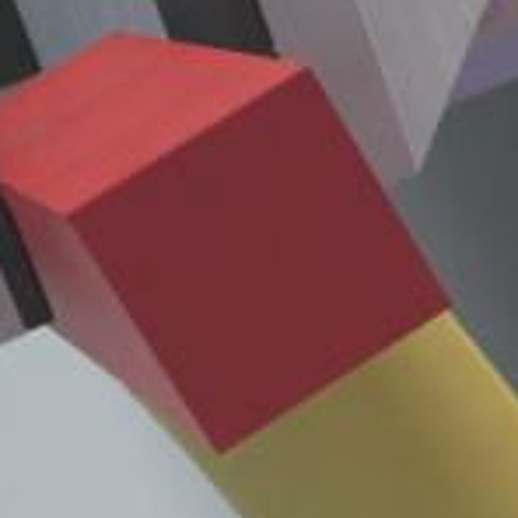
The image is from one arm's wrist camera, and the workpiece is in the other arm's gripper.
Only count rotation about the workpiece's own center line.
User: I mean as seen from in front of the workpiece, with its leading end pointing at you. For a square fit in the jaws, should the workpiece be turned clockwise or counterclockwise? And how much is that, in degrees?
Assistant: 10° clockwise
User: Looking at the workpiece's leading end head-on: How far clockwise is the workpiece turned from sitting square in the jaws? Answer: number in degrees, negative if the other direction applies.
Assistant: -10
